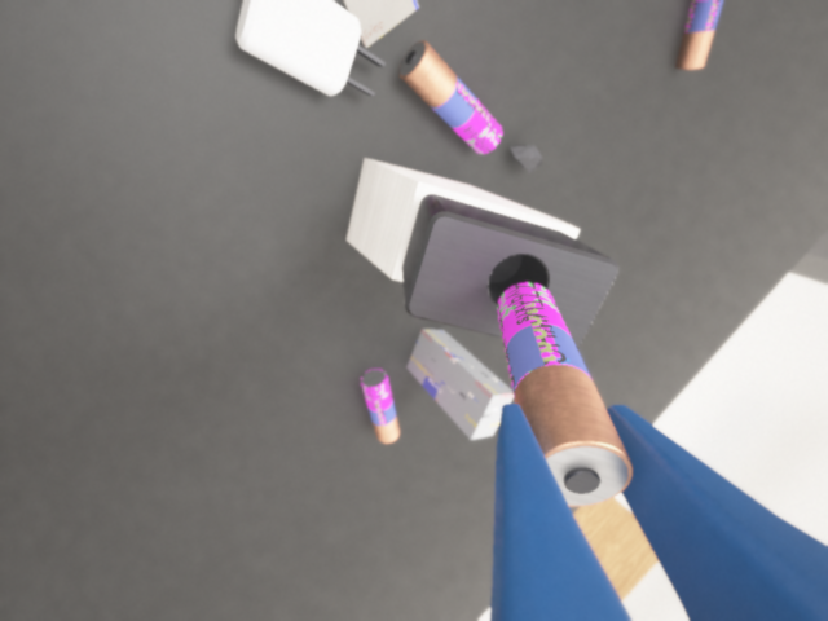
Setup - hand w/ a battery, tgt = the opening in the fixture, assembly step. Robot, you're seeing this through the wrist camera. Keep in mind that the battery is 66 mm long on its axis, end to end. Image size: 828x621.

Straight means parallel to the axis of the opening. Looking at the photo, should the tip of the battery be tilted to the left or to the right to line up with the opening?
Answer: To the left.

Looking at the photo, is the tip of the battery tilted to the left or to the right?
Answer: To the right.

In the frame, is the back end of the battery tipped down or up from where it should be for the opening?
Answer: down

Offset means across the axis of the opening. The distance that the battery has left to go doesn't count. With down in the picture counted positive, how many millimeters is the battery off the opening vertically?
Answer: 4.8 mm

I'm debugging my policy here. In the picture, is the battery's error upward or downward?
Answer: Downward

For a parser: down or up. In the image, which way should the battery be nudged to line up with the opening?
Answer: up
